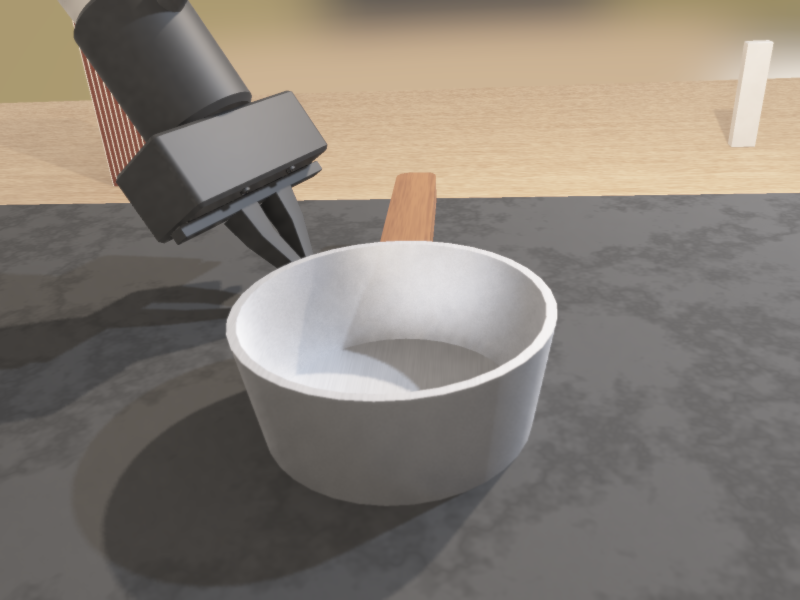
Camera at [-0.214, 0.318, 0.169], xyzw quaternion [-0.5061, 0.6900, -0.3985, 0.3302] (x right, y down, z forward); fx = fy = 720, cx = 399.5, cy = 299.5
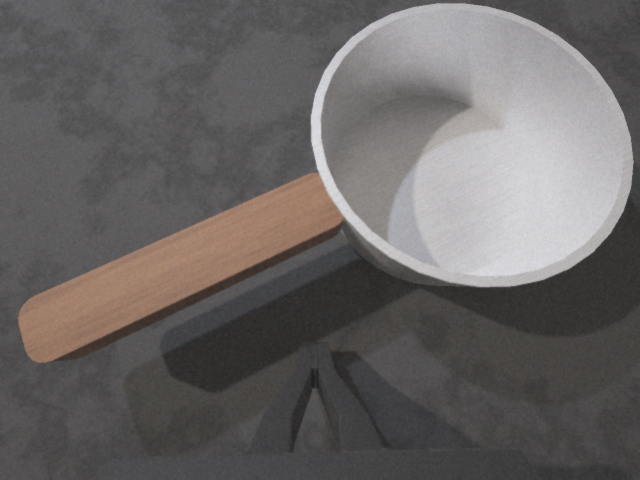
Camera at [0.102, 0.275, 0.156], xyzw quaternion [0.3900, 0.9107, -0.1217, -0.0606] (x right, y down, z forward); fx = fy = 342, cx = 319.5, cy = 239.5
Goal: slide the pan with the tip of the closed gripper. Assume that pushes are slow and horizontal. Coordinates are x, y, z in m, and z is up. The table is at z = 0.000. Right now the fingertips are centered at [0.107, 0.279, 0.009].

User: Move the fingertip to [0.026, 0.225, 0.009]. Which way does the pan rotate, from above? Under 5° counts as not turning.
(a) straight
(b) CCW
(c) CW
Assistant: c

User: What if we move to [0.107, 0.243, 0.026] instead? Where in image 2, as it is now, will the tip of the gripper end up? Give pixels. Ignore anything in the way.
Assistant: [244, 284]
